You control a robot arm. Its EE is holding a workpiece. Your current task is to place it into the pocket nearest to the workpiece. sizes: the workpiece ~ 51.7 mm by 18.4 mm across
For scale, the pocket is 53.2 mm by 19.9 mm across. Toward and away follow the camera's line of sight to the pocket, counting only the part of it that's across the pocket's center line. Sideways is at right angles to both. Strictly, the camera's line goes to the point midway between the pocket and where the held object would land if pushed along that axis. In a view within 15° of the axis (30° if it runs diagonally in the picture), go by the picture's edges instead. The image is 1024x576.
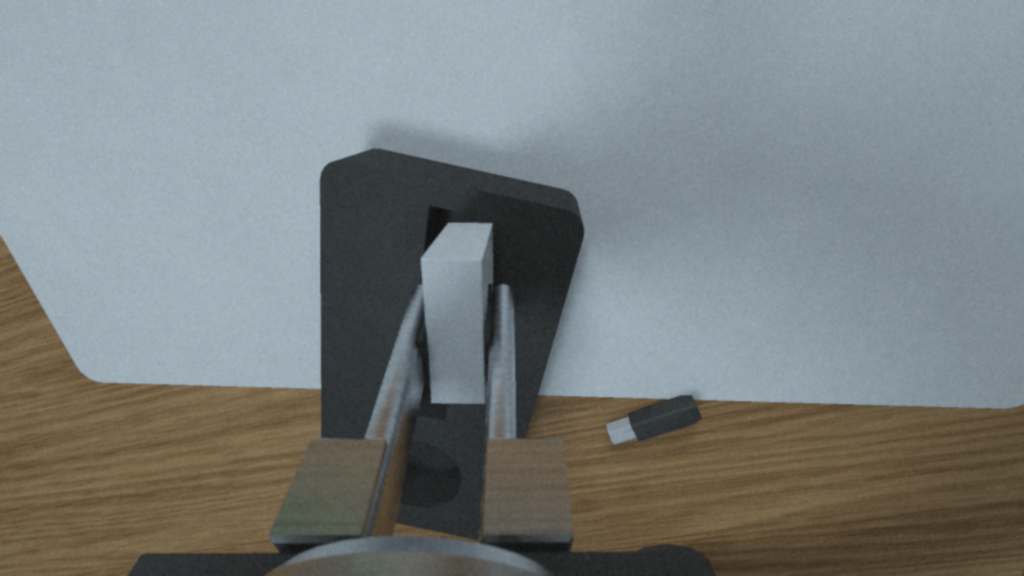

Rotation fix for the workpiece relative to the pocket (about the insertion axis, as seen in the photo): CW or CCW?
CW

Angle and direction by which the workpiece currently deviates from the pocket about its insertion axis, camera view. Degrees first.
11° counterclockwise

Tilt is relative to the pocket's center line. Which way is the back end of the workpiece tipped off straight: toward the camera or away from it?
The back end is tipped toward the camera.

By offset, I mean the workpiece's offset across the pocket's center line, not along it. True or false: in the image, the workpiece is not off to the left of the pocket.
True

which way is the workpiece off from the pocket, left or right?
right

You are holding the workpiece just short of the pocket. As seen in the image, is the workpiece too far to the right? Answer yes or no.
Yes
